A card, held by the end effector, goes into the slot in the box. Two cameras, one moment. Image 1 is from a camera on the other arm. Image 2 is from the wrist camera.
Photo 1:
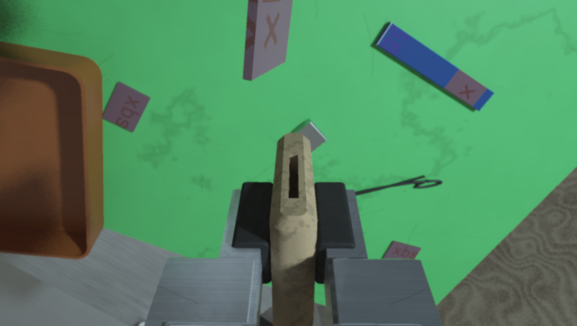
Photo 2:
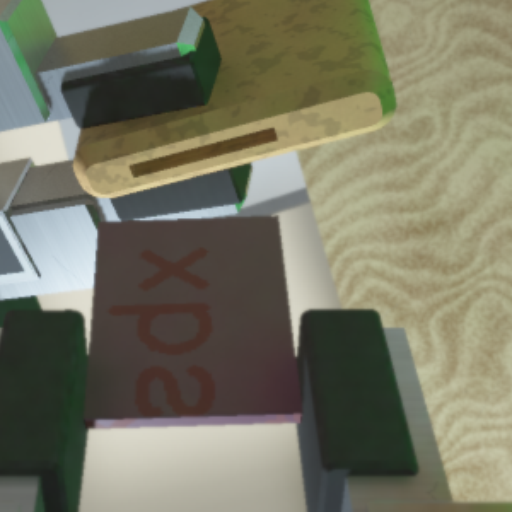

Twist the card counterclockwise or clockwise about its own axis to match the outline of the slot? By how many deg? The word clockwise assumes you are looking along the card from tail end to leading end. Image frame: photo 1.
Counterclockwise, 16 degrees
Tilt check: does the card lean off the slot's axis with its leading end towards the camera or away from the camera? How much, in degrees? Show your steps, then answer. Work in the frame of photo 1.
If it were straight, the card would be seen about 77° from end-on
It's seen about 77° from end-on
Its tail end leans 77 - 77 = 0°
Answer: 0 degrees
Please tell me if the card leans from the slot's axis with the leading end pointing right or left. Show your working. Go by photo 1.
Leading end at (266, 70)
10 mm back along its center line: (270, 26)
If it were straight, that would be at (265, 25)
The difference has a component of 5.6 px right
At about 4.42 px/mm, that's 5.6 / 4.42 = 1.3 mm
Its tail end leans asin(1.3 / 10) = 7° that way, so its leading end points left
Answer: Left
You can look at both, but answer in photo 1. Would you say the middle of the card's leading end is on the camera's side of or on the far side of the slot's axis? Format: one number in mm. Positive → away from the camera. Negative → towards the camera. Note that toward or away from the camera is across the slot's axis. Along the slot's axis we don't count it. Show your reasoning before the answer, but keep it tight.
Photo 1: leading end at (266, 70), slot at (293, 173)
Photo 2: leading end at (188, 223), slot at (202, 153)
Let g be the gap along the axis, d the offset away from photo 1's camera, and s the offset to the right in photo 1
s ≈ -6.6 mm
In photo 1 it looks 24.8 mm out along the axis: 0.88 g + 0.48 d + 0.02 s = 24.8
In photo 2 it looks -1.5 mm across the axis (right is positive): 0.93 d + 0.37 s = -1.5
Solving: g = 27.8 mm, d = 1.0 mm
Answer: 1.0
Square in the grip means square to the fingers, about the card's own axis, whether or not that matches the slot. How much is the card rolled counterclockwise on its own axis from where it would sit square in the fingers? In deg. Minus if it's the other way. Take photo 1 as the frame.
2
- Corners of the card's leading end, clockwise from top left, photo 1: (242, 79), (278, 60), (285, 62), (251, 81)
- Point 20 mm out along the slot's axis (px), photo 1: (293, 102)
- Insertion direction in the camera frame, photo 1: [0.00, 0.89, 0.46]
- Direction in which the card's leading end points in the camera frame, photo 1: [-0.12, 0.89, 0.45]
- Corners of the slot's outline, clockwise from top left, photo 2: (128, 165), (274, 127), (278, 140), (133, 178)
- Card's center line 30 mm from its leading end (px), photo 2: (192, 406)
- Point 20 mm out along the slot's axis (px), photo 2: (199, 227)
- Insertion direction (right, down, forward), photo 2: [0.04, -0.62, 0.78]
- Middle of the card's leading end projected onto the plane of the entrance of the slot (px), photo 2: (193, 117)
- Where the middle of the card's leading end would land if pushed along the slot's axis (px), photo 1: (269, 172)
